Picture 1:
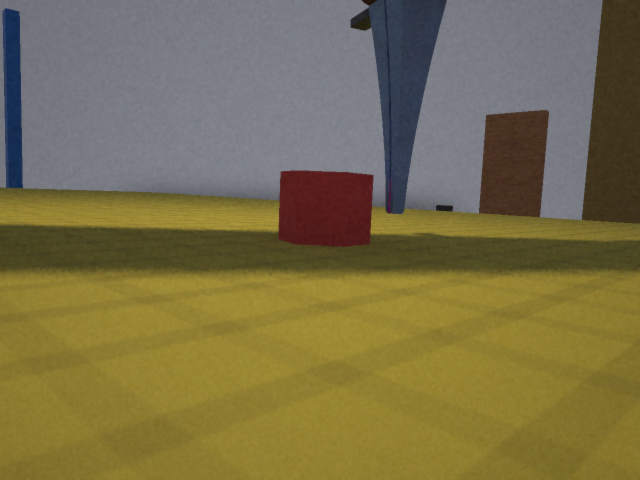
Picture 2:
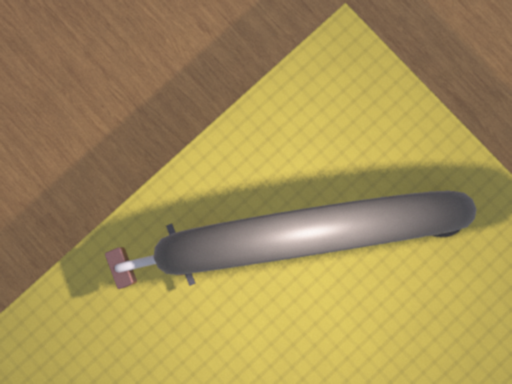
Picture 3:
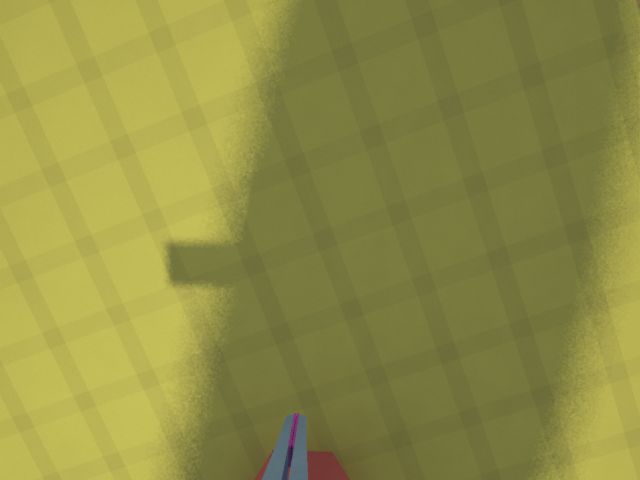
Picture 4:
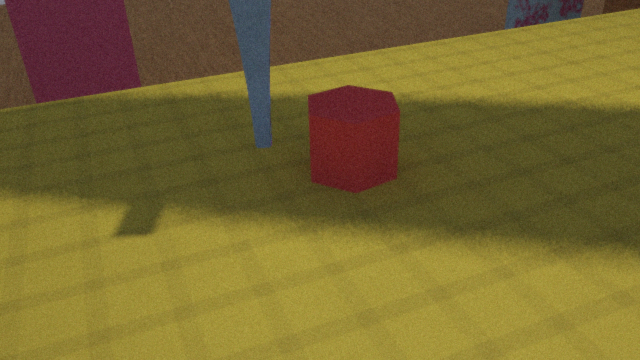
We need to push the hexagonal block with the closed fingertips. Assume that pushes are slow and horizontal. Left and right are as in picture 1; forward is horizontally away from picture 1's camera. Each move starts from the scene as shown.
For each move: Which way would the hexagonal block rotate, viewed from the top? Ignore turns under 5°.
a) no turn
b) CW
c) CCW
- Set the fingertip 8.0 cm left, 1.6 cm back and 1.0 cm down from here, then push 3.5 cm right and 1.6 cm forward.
b
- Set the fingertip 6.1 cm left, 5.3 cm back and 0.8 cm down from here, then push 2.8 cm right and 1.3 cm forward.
c
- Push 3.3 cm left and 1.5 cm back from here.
a
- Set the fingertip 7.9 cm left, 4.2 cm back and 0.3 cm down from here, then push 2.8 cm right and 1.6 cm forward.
a
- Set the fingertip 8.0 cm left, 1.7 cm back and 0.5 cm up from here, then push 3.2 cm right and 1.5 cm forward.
b
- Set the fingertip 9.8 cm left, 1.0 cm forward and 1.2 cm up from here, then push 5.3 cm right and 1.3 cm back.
b
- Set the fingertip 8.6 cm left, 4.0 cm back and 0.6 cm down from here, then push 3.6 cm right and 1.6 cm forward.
a
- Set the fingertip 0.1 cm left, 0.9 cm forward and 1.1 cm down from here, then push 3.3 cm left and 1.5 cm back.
c
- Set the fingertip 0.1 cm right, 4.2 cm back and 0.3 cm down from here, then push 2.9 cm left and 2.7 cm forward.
c
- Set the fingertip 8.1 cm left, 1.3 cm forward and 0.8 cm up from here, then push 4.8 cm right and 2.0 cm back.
b
